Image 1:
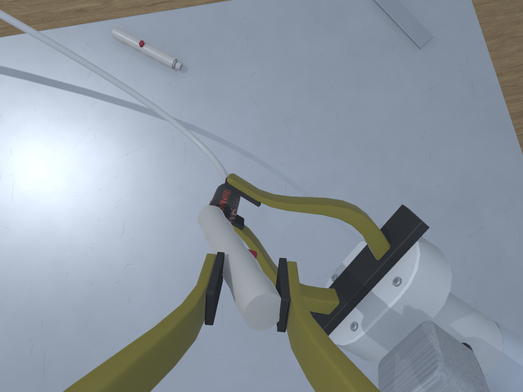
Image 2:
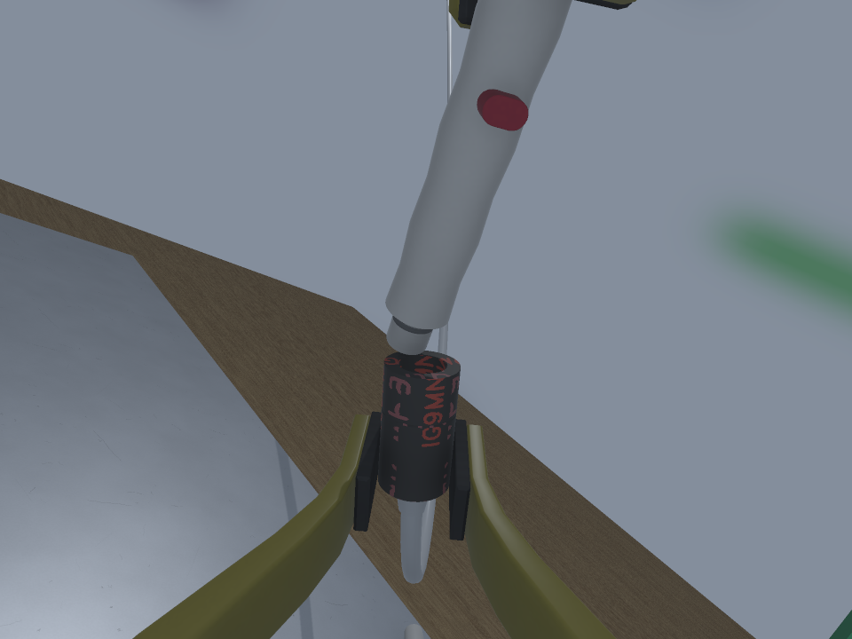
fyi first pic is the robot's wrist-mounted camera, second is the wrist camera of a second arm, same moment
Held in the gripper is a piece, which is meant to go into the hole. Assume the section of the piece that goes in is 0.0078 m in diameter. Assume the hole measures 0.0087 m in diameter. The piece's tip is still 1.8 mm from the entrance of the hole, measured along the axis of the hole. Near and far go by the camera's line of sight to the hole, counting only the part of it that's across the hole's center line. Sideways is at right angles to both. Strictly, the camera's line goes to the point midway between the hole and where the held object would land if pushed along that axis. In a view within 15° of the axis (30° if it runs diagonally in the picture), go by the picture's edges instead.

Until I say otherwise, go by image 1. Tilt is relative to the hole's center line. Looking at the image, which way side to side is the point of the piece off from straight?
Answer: Left

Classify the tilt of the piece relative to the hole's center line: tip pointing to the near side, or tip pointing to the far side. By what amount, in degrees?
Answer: far side, 10.4°

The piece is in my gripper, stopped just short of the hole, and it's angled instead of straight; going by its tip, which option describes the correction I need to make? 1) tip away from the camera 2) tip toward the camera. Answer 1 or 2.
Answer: 2
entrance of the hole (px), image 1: (222, 211)
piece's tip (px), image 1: (207, 212)
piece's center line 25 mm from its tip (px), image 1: (219, 232)
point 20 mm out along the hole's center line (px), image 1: (215, 230)
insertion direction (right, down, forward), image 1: [0.03, -0.34, 0.94]
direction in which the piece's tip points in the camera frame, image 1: [-0.32, -0.28, 0.91]
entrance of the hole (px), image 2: (422, 363)
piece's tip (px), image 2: (406, 342)
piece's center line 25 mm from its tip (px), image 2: (447, 222)
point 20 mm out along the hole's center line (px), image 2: (430, 251)
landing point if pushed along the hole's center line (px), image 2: (405, 351)
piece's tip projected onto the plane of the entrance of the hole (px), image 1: (208, 211)
